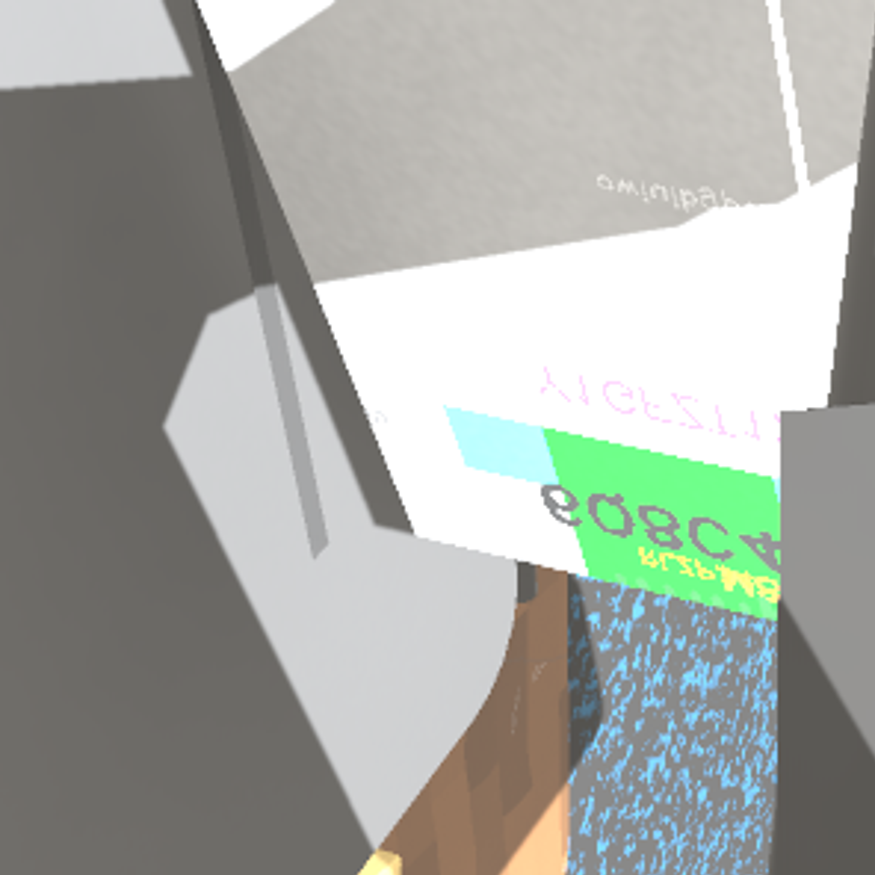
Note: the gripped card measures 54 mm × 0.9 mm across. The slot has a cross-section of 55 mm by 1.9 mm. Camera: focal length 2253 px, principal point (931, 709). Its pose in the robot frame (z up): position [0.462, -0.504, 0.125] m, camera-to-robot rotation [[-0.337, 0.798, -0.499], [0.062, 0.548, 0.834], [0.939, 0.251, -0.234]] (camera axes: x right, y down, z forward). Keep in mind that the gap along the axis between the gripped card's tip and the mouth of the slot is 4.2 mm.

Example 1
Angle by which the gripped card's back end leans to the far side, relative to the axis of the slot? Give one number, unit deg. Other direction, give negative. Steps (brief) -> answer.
If it were straight, the gripped card would be seen about 58° from end-on
It's seen about 57° from end-on
Its back end leans 58 - 57 = 1° to the near side, so its tip points to the far side
Final answer: -1
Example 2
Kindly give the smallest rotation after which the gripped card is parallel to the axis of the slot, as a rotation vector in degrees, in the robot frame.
[-2, 0, 0]
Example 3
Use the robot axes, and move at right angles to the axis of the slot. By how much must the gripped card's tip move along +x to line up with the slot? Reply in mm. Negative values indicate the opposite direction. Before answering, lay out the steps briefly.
Move toward the bottom of the picture ≈ -1.4 mm, along [0.76, 0.65, 0.00]
Move to the far side ≈ 1.8 mm, along [-0.65, 0.76, 0.00]
x: -1.4 × 0.76 + 1.8 × -0.65 = -2.2 mm
Final answer: -2.2
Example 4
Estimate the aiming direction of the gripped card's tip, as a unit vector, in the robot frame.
[0.00, 0.04, -1.00]
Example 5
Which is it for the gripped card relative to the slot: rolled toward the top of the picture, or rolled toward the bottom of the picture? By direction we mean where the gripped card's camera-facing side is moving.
down
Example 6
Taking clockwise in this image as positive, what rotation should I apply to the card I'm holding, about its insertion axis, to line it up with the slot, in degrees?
+12°
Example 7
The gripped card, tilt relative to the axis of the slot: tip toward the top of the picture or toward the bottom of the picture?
down
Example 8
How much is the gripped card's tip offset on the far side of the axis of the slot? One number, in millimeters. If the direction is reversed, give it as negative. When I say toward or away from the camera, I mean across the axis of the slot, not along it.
-1.8
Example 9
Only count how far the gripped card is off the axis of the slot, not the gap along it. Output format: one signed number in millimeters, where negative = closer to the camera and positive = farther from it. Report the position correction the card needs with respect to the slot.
1.8
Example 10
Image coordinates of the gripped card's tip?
(283, 202)
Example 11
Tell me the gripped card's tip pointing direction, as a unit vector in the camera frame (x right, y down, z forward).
[-0.94, -0.23, 0.26]
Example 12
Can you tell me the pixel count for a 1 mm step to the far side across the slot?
10.4
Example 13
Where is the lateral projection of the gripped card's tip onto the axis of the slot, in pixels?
(305, 181)
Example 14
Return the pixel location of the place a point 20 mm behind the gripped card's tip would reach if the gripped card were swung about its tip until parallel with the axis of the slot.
(619, 279)
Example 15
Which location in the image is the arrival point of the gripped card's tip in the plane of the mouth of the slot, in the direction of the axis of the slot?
(216, 187)
